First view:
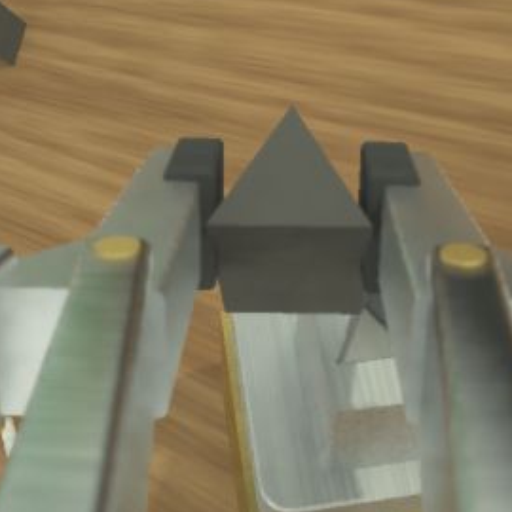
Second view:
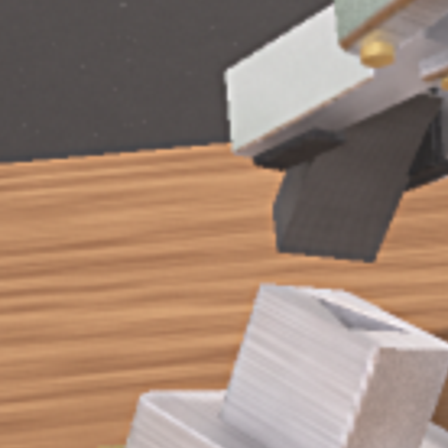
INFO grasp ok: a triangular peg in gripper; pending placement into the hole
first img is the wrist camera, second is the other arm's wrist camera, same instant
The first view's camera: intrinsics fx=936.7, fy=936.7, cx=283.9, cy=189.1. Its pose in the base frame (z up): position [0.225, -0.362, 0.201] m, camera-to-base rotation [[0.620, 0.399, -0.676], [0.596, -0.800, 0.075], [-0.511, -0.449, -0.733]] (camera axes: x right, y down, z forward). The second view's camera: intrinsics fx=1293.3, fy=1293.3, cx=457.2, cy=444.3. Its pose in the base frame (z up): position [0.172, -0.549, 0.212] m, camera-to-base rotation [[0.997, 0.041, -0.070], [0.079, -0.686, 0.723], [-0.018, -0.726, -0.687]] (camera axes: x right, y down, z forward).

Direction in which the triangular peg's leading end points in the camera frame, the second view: [-0.40, 0.82, 0.41]
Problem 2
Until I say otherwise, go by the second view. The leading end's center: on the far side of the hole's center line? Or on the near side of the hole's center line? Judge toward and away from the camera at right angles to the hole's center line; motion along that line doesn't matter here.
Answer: Near side
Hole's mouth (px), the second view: (359, 317)
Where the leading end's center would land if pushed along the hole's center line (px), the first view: (290, 315)
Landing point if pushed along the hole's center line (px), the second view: (287, 305)
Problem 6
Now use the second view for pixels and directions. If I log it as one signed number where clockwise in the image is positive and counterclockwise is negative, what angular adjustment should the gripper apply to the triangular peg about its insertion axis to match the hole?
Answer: -11°
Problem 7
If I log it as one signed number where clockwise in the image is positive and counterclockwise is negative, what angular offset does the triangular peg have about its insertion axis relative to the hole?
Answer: 11°
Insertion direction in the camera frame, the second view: [-0.34, 0.90, 0.27]
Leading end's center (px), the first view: (293, 277)
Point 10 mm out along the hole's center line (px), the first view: (399, 290)
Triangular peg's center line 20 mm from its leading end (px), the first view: (291, 222)
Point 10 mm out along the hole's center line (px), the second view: (376, 267)
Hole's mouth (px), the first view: (391, 320)
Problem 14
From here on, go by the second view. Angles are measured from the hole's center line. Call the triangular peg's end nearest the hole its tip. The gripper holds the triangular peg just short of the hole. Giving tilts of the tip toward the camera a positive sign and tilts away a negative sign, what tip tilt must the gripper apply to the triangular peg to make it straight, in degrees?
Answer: +9°
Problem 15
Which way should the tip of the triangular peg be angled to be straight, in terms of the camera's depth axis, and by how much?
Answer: Toward the camera, 9°
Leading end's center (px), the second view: (308, 240)
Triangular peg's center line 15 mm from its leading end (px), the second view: (338, 163)
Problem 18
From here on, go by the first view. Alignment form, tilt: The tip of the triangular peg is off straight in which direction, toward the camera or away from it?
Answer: The tip is off straight by 10° away from the camera.
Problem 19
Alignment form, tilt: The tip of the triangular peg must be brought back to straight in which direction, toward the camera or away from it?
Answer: The tip must be brought back 10° toward the camera.
